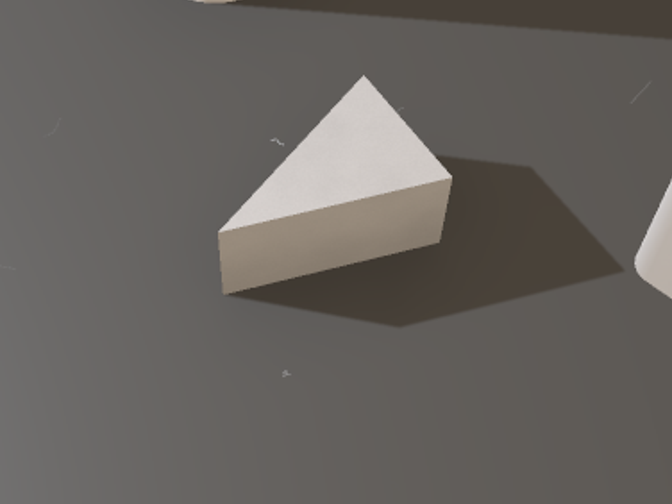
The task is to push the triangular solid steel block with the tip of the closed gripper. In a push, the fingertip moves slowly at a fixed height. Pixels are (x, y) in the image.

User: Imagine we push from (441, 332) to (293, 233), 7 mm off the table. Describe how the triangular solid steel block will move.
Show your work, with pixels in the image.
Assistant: In the image, it goes mostly left.
The center of mass is at (343, 194). Projected to the push's height, it's at (341, 215).
The push's line passes below the center of mass.
Pushing left, below the center of mass, turns it clockwise.
Answer: It slides, and turns clockwise by about 30° (seen from above).
